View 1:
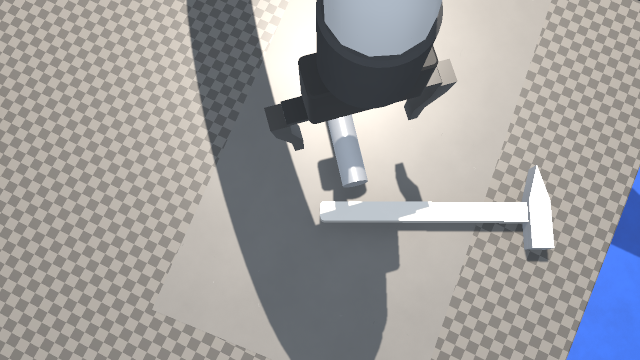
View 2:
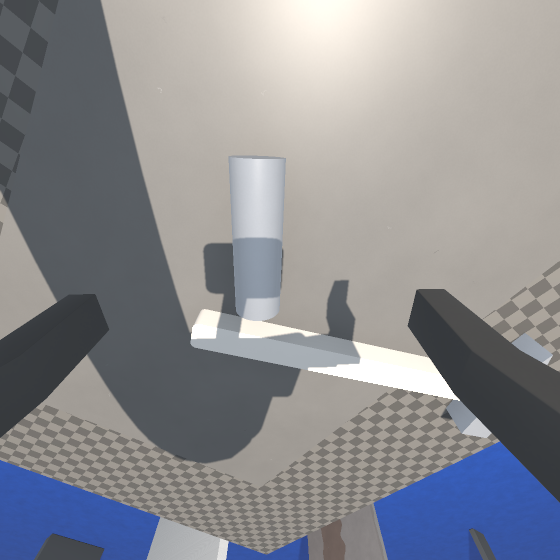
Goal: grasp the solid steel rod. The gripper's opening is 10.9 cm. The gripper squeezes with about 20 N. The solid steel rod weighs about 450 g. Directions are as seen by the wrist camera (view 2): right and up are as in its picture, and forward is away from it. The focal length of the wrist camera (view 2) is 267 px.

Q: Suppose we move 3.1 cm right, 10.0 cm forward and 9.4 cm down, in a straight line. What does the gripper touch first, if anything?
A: Nothing

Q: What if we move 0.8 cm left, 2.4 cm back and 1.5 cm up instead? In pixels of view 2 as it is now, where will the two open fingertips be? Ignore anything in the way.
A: (14, 268) and (428, 261)

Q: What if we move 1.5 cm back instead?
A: (69, 319) and (437, 314)

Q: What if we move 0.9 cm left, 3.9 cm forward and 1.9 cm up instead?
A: (137, 265) and (355, 261)
